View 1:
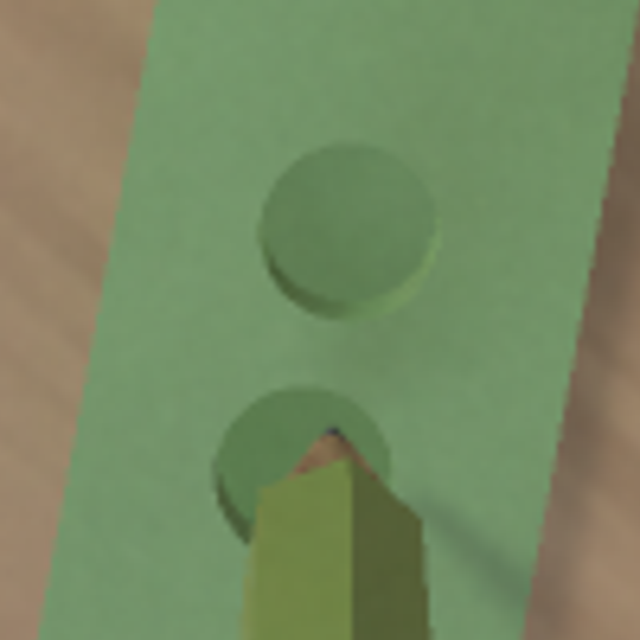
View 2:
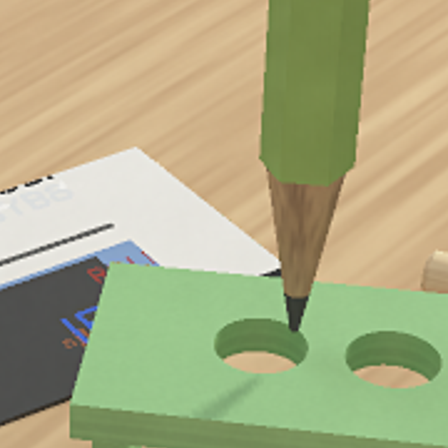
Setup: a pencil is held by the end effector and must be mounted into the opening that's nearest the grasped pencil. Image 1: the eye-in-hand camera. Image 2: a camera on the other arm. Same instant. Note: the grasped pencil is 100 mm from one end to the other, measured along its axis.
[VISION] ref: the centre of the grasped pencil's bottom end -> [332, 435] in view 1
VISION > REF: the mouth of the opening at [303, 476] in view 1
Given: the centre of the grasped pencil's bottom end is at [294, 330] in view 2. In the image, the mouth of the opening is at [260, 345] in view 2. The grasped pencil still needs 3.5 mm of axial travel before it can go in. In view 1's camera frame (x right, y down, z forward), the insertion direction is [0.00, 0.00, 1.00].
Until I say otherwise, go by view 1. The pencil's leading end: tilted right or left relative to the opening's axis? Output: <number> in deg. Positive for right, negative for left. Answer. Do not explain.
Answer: 0
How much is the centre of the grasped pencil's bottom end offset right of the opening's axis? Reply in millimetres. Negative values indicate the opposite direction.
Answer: 1.7
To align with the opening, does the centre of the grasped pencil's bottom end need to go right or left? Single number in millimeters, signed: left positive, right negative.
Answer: 1.7
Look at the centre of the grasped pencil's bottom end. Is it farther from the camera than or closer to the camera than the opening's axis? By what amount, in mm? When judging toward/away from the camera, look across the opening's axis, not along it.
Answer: Closer, 3.5 mm
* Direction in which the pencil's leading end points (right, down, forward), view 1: [0.00, 0.00, 1.00]
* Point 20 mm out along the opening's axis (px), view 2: [270, 200]
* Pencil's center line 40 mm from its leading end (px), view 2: [317, 18]
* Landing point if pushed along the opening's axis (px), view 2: [292, 354]
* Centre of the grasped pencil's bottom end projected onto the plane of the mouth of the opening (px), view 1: [332, 419]
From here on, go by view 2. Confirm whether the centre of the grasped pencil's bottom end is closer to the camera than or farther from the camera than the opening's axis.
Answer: Closer
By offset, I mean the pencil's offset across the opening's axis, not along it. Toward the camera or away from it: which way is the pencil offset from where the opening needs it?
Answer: Toward
